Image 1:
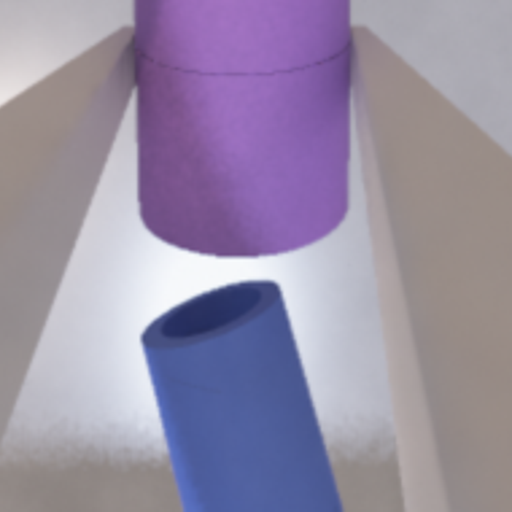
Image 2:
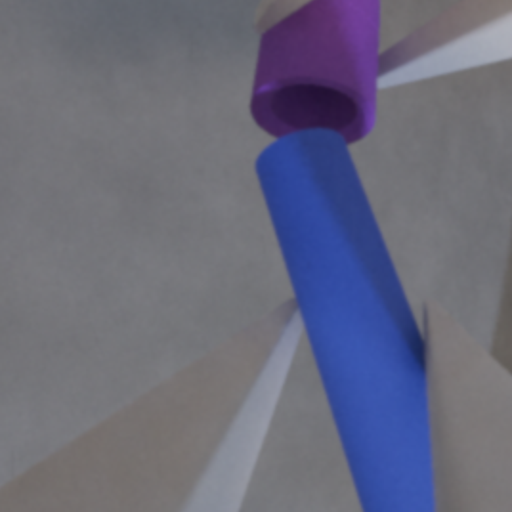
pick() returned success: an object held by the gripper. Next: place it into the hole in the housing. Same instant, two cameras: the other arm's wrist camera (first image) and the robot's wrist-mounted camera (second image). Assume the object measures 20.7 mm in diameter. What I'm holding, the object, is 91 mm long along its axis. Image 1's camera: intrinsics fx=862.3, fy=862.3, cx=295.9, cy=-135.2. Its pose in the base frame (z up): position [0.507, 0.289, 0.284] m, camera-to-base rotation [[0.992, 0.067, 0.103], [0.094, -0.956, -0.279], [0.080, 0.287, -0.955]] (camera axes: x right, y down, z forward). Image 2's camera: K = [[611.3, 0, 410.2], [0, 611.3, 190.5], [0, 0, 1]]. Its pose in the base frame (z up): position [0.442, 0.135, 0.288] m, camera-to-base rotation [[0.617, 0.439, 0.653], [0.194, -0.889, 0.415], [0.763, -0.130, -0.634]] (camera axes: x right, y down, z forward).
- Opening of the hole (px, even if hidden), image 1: x=244, y=199
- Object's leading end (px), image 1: x=211, y=311
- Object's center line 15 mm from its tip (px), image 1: x=240, y=420
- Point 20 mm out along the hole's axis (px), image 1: x=245, y=328
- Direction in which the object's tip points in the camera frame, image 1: [-0.29, -0.95, 0.13]
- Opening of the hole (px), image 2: x=313, y=115
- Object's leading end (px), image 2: x=301, y=156
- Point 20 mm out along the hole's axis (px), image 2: x=305, y=188
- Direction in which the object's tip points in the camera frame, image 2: [-0.36, -0.84, 0.40]
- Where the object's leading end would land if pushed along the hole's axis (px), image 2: x=307, y=101
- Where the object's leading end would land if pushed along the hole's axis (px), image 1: x=210, y=212
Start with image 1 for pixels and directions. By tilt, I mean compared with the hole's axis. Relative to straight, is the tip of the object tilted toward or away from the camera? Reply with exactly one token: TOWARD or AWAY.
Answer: AWAY
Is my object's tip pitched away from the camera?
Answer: Yes.
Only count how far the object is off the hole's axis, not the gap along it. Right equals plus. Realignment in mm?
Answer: 5 mm
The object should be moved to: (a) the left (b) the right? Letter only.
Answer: b
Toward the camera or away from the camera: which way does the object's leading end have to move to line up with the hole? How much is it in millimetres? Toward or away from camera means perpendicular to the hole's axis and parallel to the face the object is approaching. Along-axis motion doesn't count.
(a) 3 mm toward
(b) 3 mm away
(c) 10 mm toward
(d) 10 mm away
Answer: b
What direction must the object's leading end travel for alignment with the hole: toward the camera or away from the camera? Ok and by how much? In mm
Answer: 3 mm away
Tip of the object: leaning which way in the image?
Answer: Left
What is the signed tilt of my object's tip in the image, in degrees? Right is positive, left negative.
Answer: -15°
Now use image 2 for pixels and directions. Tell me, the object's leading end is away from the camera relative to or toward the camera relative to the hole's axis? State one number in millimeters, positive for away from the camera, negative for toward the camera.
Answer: -6
